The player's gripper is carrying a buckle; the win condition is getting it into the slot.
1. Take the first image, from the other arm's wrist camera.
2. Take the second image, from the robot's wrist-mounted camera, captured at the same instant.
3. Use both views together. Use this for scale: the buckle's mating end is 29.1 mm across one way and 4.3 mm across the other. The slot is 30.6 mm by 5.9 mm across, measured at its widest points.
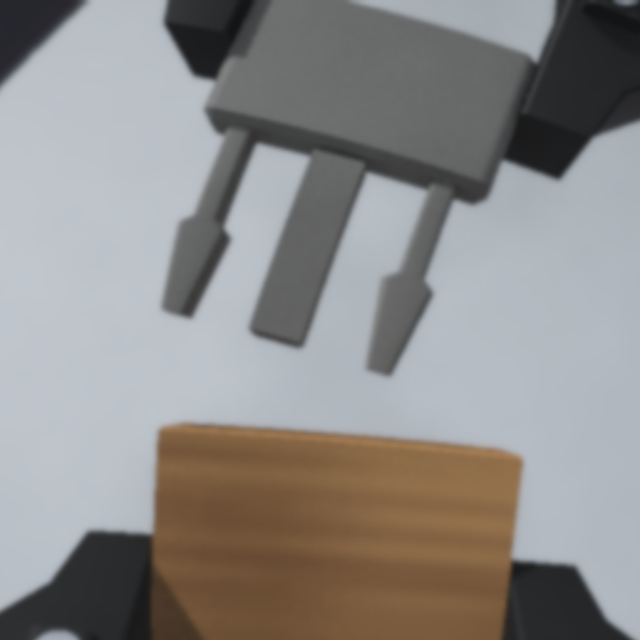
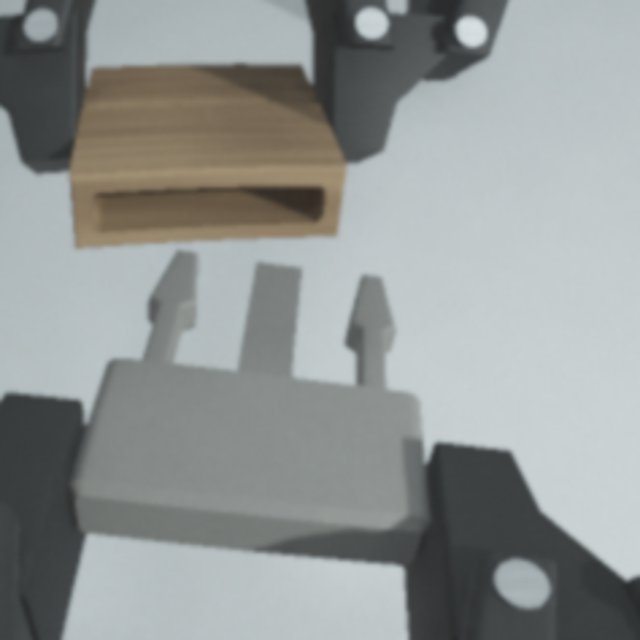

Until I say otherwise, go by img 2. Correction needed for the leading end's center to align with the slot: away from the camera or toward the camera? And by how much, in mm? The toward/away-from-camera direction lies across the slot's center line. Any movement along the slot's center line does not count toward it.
Toward, 6 mm
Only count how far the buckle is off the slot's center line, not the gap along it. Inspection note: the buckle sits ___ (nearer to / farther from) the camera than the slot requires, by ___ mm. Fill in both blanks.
Farther from, 6 mm
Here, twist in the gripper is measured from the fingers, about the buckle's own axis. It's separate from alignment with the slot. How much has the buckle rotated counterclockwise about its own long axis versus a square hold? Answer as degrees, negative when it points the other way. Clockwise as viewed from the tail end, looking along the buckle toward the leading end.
0.0
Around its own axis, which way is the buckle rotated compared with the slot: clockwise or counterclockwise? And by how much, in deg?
Clockwise, 3.3°
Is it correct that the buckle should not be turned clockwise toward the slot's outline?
Yes
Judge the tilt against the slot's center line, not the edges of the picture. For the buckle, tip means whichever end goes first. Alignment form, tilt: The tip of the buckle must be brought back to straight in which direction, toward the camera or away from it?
The tip must be brought back 1.9° toward the camera.
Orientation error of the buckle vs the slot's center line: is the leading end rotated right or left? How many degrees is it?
Right, 12.1°
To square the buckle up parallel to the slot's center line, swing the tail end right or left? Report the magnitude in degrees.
Right, 12.1°
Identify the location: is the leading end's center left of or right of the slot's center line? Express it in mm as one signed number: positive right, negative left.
7
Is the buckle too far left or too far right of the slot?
right
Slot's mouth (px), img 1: [341, 435]
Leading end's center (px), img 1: [275, 341]
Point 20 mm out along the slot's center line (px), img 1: [362, 243]
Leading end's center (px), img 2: [277, 276]
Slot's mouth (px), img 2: [208, 207]
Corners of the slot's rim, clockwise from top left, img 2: [89, 193], [327, 185], [322, 223], [92, 233]
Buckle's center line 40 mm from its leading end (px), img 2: [247, 530]
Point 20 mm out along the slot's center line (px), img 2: [220, 295]
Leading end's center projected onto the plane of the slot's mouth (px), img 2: [268, 237]
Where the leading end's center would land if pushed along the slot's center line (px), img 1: [267, 427]
